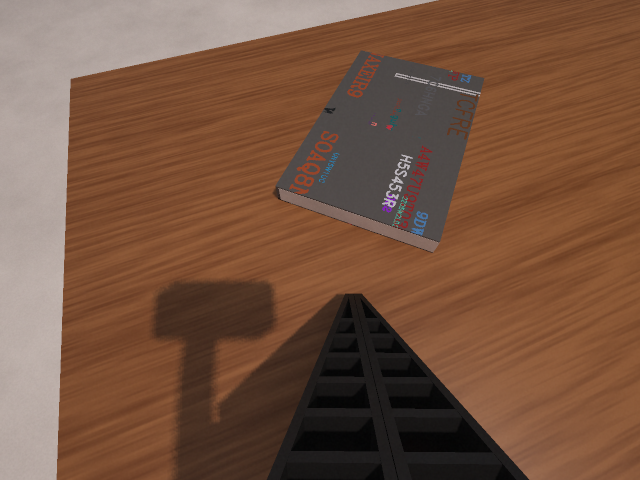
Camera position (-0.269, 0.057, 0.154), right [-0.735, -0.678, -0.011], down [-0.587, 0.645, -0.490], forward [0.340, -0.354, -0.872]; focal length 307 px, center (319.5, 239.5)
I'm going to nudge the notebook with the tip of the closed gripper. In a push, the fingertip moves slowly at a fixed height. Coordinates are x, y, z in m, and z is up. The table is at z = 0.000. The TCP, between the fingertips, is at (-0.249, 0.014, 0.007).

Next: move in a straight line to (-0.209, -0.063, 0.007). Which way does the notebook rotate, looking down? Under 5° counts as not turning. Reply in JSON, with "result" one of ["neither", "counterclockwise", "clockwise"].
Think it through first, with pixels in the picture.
The push goes from (352, 306) to (382, 174).
In the picture, it goes mostly up.
The center of mass is at (390, 133).
The push's line passes through the center of mass.
Pushing up, through the center of mass, slides it with almost no turn.
Answer: {"result": "neither"}
